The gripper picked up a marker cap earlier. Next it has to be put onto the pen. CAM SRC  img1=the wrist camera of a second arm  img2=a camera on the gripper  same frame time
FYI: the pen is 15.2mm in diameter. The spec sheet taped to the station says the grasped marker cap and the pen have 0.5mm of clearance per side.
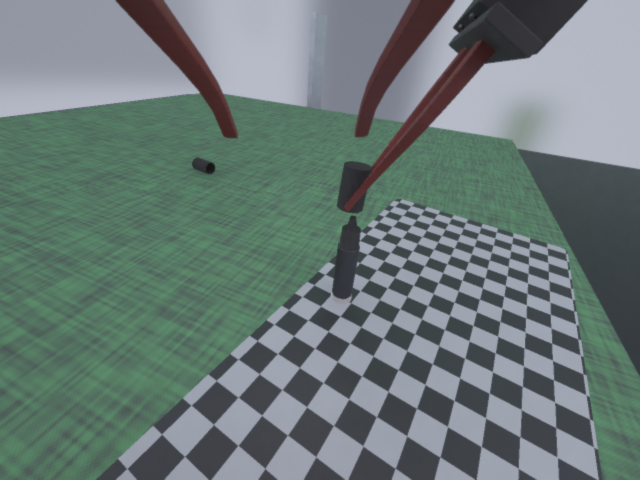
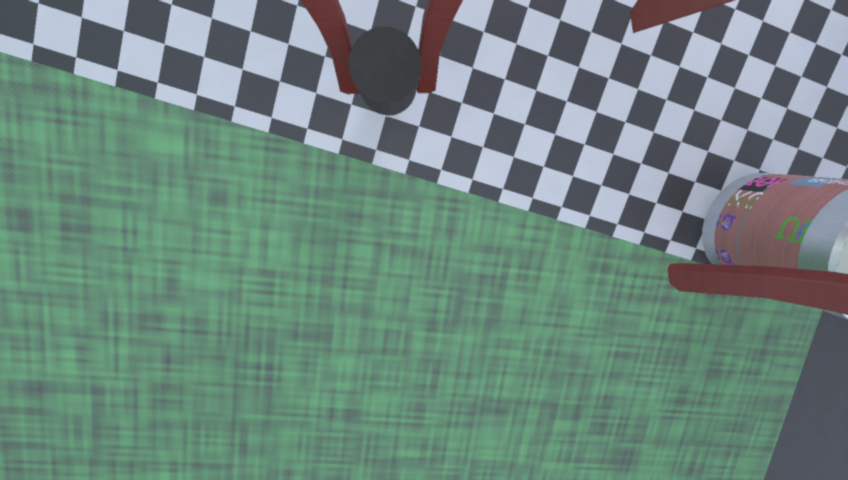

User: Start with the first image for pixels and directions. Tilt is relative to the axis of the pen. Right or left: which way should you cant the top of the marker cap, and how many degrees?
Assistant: Left, 3 degrees
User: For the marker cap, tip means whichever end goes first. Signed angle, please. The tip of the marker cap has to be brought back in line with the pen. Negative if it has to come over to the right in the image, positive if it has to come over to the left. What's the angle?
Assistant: -3°
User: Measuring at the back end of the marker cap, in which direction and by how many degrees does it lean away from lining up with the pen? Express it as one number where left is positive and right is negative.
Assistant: -3°
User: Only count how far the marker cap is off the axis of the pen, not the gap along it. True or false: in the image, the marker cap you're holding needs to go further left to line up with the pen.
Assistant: False
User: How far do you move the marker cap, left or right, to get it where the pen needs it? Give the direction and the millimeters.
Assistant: 3.5 mm right
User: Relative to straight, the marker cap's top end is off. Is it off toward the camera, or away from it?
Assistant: away
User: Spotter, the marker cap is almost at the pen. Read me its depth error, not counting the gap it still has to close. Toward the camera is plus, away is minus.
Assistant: -2.5 mm
